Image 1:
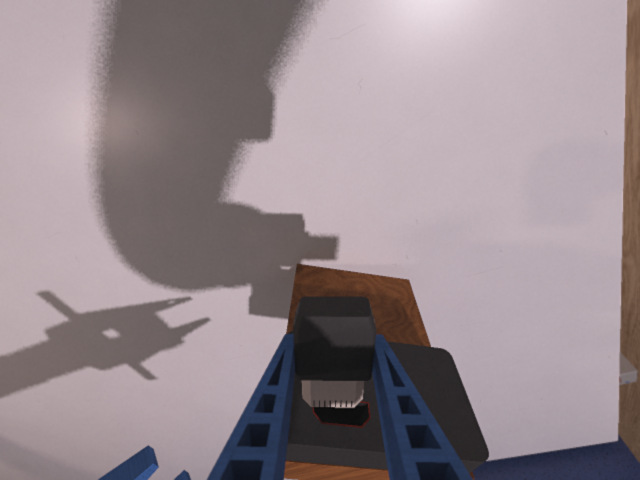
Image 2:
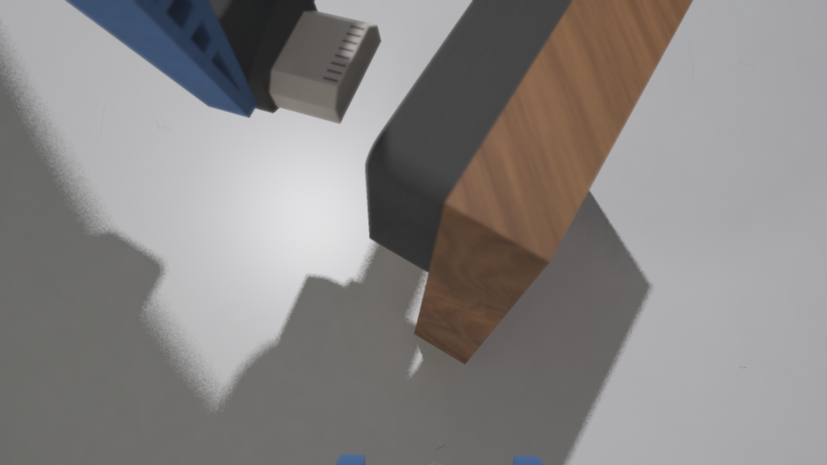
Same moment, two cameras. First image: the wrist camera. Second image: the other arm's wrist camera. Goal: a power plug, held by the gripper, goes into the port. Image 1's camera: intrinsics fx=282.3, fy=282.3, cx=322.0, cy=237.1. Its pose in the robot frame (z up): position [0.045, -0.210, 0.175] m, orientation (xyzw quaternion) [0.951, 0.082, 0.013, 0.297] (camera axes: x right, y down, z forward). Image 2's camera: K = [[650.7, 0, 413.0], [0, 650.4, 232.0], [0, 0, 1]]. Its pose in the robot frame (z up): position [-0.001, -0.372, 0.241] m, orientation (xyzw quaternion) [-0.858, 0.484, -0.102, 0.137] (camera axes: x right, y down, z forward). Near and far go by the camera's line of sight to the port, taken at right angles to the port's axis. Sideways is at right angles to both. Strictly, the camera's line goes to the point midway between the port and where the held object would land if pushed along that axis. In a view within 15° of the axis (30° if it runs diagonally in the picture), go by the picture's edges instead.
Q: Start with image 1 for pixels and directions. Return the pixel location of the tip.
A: [332, 396]
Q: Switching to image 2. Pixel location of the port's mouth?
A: [435, 83]
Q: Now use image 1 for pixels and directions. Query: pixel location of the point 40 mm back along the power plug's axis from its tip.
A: [334, 316]
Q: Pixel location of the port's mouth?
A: [341, 412]
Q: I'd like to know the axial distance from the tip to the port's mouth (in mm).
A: 15.8 mm
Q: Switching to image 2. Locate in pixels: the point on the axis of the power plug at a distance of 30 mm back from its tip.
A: [241, 40]
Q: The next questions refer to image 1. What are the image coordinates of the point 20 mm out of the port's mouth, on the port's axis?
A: [351, 388]
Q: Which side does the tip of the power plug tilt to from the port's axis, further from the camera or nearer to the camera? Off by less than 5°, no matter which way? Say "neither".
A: nearer
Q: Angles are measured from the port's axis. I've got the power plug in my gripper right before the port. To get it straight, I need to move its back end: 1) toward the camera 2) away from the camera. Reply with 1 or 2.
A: 1
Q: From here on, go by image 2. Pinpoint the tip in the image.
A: [357, 68]
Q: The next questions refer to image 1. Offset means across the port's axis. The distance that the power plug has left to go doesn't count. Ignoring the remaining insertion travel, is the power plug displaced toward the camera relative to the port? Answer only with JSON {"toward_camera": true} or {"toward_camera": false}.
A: {"toward_camera": true}
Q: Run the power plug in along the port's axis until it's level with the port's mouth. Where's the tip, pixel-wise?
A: [325, 414]
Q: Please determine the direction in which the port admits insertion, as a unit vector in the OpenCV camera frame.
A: [-0.16, 0.81, 0.56]
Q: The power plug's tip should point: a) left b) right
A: a
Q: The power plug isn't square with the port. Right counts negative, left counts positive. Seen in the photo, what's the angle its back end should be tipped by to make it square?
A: -13°
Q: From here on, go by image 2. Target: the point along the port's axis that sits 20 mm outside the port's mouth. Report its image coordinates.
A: [359, 42]
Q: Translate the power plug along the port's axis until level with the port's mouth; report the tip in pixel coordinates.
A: [419, 102]
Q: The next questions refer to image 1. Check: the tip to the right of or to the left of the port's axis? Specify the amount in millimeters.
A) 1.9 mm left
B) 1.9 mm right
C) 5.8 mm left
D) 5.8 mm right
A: C
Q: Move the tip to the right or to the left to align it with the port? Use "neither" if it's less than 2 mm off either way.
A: right
